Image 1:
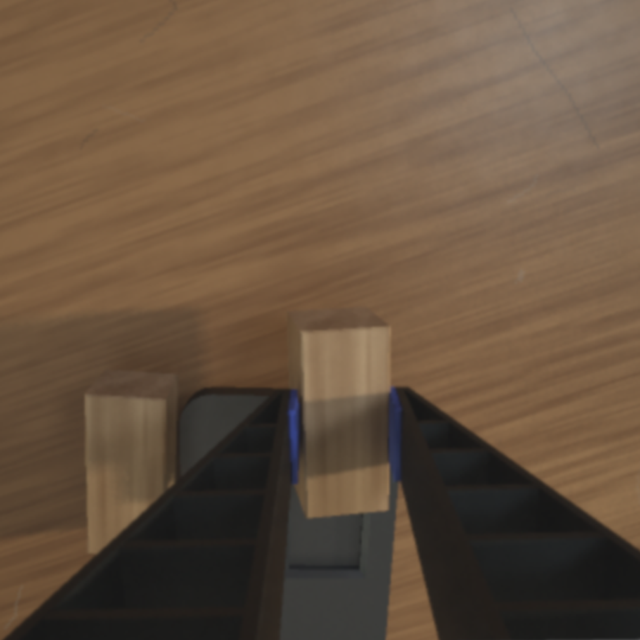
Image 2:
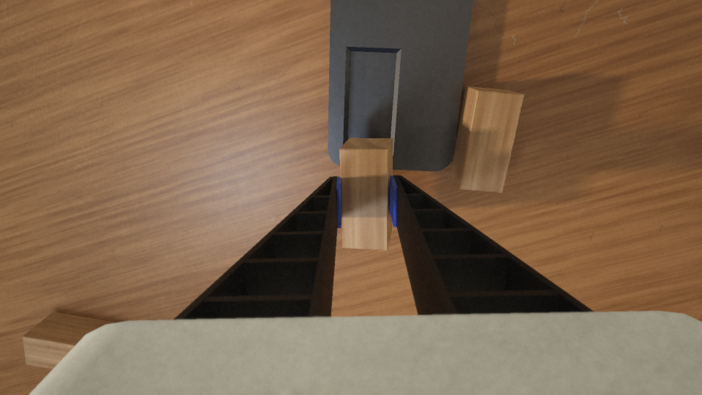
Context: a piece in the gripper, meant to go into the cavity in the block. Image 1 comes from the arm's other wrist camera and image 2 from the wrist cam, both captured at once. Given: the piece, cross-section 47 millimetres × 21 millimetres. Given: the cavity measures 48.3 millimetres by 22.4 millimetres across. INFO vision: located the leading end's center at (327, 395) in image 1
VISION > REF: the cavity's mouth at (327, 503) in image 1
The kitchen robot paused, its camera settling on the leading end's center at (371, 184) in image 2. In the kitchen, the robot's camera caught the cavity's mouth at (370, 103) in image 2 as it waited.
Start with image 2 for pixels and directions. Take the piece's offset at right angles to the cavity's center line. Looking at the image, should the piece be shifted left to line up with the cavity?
Yes
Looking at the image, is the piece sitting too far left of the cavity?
No
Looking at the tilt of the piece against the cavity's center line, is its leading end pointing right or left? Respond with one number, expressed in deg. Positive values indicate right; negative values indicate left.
7
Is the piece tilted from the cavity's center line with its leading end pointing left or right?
Right
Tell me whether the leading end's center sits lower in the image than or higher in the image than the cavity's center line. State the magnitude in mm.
Lower, 38.3 mm
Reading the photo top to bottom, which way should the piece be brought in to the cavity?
Toward the top
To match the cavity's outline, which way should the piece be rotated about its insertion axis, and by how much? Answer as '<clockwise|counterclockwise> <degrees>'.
clockwise 4
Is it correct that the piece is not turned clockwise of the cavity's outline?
Yes
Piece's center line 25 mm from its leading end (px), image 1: (346, 425)
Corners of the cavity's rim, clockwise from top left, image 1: (293, 427), (369, 428), (360, 573), (288, 572)
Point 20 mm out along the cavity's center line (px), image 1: (332, 533)
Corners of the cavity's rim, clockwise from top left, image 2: (350, 51), (396, 53), (389, 151), (346, 149)
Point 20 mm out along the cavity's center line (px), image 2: (370, 108)
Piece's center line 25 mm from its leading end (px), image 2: (364, 201)
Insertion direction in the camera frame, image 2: [0.05, -0.33, 0.94]
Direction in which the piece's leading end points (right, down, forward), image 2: [0.17, -0.32, 0.93]
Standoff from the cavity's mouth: 13.3 mm
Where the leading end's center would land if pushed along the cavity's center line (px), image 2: (371, 177)
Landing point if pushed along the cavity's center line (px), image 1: (324, 381)
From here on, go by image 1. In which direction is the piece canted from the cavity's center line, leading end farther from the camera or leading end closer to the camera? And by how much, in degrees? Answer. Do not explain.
Closer, 1 degree
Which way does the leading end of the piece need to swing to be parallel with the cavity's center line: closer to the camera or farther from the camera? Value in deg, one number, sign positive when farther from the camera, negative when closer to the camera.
1
